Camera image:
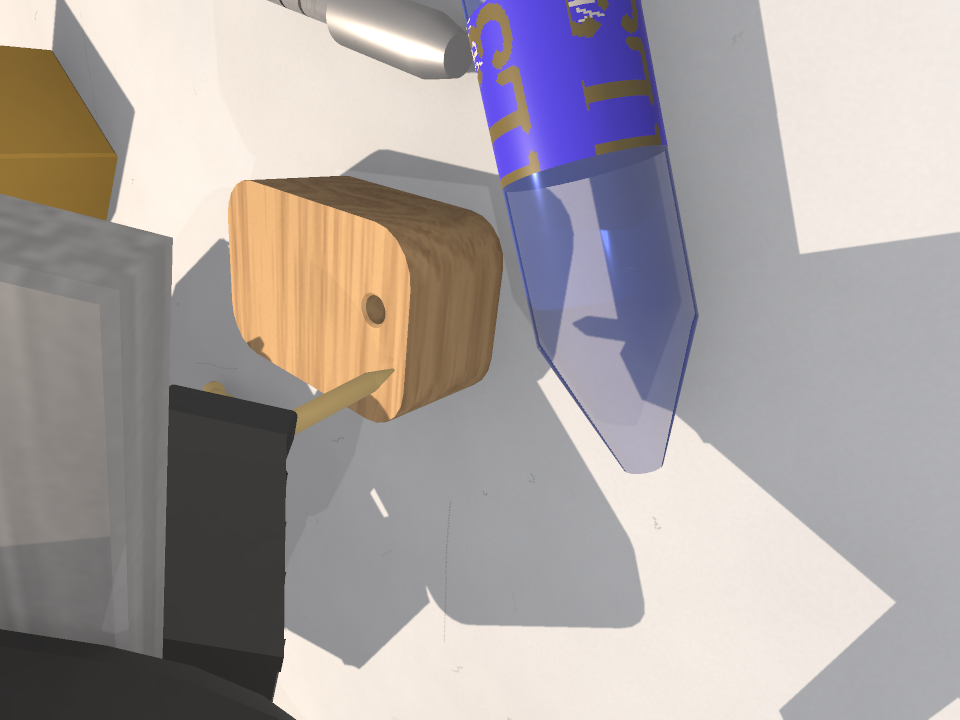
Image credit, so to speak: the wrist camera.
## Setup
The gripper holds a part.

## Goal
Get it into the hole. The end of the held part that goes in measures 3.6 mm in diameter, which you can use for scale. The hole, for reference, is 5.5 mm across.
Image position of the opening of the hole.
(373, 310)
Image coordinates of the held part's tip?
(393, 369)
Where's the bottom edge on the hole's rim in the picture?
(377, 324)
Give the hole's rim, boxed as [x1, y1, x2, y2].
[363, 295, 383, 324]
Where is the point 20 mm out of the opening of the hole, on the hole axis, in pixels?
(277, 334)
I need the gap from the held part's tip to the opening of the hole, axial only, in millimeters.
3 mm
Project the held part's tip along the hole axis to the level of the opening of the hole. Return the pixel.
(407, 364)
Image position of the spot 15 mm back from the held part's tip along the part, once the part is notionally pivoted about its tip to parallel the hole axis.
(323, 394)
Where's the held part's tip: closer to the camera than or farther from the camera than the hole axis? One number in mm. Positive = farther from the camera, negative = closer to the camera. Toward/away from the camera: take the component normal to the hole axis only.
-5
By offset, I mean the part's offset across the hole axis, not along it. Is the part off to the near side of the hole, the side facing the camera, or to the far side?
near
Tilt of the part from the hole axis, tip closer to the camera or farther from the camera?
closer
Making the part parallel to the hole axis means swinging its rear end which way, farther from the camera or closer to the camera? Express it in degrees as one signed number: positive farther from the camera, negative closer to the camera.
-5
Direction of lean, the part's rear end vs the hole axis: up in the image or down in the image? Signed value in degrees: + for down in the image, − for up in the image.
7
